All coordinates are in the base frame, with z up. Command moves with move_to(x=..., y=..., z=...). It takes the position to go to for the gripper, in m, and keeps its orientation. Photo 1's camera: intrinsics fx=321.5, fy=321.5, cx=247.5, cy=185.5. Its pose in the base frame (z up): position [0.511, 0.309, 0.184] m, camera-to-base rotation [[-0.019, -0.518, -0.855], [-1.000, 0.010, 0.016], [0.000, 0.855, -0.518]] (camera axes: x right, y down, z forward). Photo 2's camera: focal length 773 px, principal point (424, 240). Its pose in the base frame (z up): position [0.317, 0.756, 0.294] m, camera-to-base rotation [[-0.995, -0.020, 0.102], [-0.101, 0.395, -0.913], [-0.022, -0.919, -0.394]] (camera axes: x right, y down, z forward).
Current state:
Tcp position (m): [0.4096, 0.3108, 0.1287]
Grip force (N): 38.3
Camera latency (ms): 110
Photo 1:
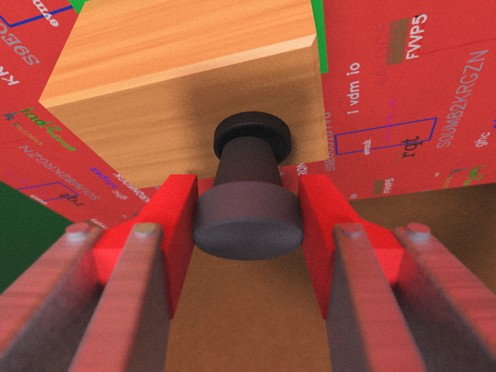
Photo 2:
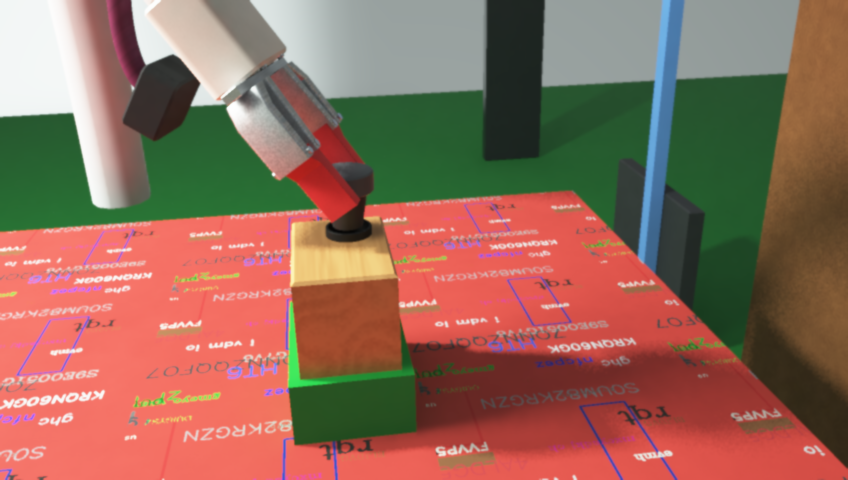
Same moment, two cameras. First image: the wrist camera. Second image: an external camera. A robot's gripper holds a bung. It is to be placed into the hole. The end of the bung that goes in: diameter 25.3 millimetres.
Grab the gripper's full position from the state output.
[0.4096, 0.3108, 0.1287]

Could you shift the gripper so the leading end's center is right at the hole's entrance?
move_to(x=0.4097, y=0.3091, z=0.1274)

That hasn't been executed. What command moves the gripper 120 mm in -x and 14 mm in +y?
move_to(x=0.2896, y=0.3248, z=0.1287)
